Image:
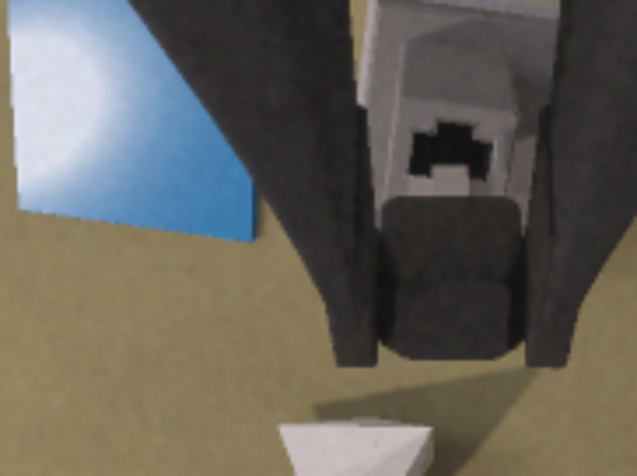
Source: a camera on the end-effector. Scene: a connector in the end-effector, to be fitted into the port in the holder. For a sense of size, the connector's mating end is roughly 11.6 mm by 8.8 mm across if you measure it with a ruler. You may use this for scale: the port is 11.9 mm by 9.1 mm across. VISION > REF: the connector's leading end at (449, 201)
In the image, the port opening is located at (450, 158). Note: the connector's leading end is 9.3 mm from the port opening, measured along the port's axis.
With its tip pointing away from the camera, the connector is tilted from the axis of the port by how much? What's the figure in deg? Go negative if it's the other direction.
0
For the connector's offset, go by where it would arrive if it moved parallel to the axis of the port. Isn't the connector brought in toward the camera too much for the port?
No
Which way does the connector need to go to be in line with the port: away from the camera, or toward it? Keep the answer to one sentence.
It needs to go toward the camera.
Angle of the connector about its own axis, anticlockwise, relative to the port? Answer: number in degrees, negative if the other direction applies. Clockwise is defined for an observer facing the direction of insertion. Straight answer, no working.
8
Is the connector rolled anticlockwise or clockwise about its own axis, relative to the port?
anticlockwise
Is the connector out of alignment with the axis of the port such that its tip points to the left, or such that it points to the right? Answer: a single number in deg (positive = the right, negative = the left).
0
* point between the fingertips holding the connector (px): (451, 309)
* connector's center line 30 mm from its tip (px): (451, 292)
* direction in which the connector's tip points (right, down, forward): [0.00, -0.55, 0.83]
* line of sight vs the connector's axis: 22°
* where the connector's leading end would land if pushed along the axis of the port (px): (449, 178)
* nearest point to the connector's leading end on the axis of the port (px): (451, 181)
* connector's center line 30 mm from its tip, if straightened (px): (451, 294)
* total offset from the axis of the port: 3.1 mm
